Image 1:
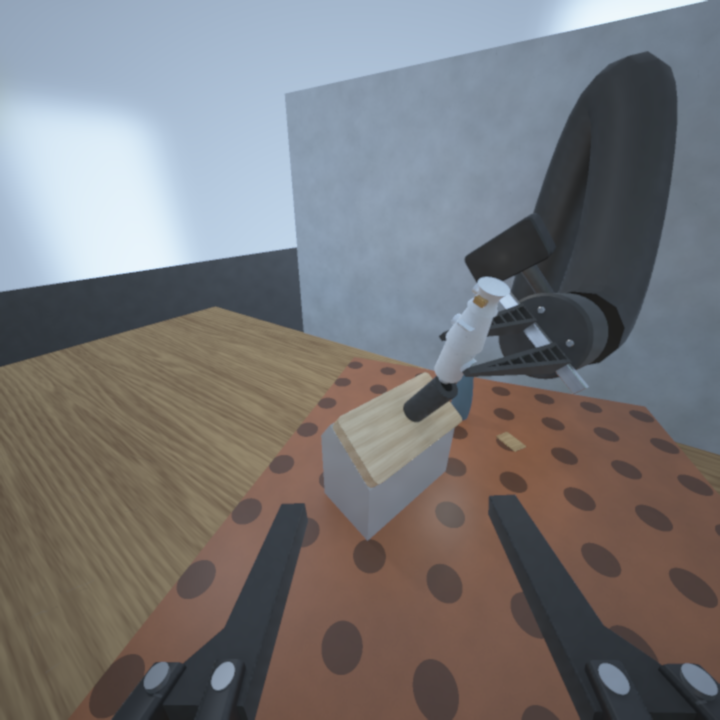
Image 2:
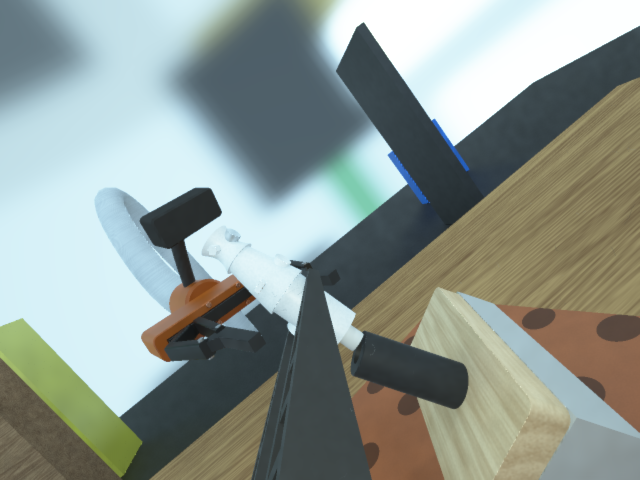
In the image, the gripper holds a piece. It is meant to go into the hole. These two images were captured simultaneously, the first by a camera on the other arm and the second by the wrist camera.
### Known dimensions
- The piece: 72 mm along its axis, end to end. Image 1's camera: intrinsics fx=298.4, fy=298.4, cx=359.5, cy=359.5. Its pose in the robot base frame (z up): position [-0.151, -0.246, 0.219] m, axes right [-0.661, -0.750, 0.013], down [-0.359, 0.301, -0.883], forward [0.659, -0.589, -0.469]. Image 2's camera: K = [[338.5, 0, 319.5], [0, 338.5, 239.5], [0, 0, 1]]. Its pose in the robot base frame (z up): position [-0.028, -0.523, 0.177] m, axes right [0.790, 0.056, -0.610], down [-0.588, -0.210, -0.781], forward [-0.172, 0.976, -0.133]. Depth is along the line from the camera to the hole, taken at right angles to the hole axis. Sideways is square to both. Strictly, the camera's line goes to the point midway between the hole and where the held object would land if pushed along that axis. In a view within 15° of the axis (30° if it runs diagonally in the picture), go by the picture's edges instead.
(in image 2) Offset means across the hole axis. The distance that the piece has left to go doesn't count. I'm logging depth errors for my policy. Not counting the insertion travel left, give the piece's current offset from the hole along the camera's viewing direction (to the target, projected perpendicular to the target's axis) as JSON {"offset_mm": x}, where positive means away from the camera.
{"offset_mm": -2}
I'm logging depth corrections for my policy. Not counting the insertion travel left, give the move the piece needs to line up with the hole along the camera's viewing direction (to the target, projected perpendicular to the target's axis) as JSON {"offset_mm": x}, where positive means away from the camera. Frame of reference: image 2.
{"offset_mm": 2}
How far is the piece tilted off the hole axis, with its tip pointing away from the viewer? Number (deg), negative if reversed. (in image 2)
-1
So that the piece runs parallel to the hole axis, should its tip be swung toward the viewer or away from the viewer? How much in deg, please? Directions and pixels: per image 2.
Away, 1°
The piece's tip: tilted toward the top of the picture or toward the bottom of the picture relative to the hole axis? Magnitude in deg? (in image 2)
Down, 17°
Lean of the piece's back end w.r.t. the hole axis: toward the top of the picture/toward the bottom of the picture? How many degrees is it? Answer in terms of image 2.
Up, 17°
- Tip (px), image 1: (444, 378)
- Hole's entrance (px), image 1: (446, 385)
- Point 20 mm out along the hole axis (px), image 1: (466, 369)
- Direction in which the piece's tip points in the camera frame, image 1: [-0.12, 0.66, 0.74]
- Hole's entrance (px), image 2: (357, 352)
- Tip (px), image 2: (357, 342)
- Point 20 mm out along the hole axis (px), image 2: (310, 336)
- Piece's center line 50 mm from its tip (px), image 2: (256, 270)
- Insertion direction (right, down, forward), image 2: [0.95, 0.32, 0.01]
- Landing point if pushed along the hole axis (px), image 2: (361, 343)
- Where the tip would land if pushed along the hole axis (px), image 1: (442, 379)
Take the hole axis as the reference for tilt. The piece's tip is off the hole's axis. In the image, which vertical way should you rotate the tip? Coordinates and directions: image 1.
Up
